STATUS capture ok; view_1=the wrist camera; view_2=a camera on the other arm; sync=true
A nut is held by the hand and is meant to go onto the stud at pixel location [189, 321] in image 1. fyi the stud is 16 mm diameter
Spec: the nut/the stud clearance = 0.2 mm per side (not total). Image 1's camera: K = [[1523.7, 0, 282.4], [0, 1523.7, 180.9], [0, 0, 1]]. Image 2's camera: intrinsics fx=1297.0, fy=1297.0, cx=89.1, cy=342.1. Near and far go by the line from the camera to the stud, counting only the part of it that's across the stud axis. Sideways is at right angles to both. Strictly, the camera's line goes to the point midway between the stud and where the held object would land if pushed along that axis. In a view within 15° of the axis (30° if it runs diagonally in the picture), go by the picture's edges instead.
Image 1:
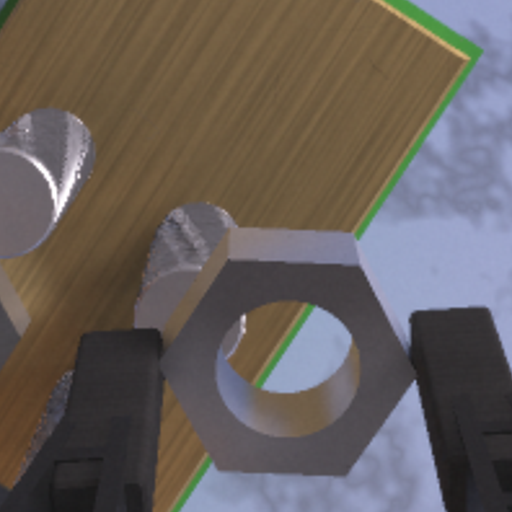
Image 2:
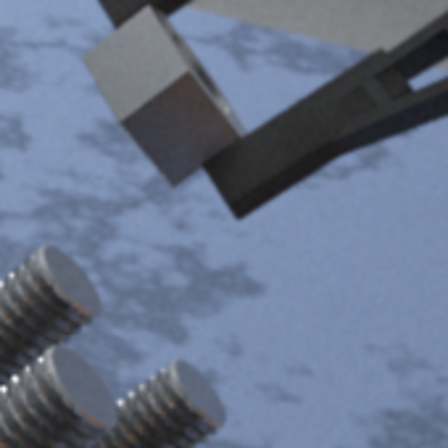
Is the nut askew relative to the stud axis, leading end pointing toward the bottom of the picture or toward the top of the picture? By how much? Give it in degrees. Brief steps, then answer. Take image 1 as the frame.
Leading end at [285, 329]
10 mm back along its center line: [287, 358]
If it were straight, that would be at [288, 350]
The difference has a component of 8.4 px toward the bottom of the picture
At about 8.41 px/mm, that's 8.4 / 8.41 = 1.0 mm
Its back end leans asin(1.0 / 10) = 6° that way, so its leading end points toward the top of the picture
Final answer: Up, 6°
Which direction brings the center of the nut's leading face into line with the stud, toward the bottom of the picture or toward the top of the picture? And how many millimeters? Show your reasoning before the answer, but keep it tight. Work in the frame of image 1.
Leading end at [285, 329], stud at [189, 321]
Gap along the axis ≈ 24.9 mm
Pushed straight on, it lands at [279, 286]
Its miss has a component of 33.7 px toward the top of the picture
Scale that way ≈ 7.06 px/mm
Offset = 33.7 / 7.06 = 4.8 mm
Final answer: Down, 4.8 mm
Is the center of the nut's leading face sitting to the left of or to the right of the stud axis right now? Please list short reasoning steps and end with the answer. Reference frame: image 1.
Leading end at [285, 329], stud at [189, 321]
Gap along the axis ≈ 24.9 mm
Pushed straight on, it lands at [279, 286]
Its miss has a component of 90.5 px right
Scale that way ≈ 7.22 px/mm
Offset = 90.5 / 7.22 = 12.5 mm
Final answer: Right
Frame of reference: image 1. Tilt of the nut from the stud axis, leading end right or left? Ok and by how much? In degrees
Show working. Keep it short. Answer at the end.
Leading end at [285, 329]
10 mm back along its center line: [287, 358]
If it were straight, that would be at [288, 350]
The difference has a component of 1.3 px left
At about 8.63 px/mm, that's 1.3 / 8.63 = 0.2 mm
Its back end leans asin(0.2 / 10) = 1° that way, so its leading end points right
Final answer: Right, 1°
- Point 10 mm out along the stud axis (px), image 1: [187, 338]
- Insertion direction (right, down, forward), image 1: [-0.03, -0.14, 0.99]
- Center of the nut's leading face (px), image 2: [135, 123]
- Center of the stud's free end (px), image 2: [73, 279]
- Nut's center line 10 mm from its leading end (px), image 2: [183, 87]
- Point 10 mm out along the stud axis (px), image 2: [116, 243]
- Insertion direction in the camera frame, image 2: [-0.73, 0.59, 0.35]
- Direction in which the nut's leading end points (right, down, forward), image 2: [-0.79, 0.55, 0.27]
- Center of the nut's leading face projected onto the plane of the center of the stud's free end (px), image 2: [27, 217]
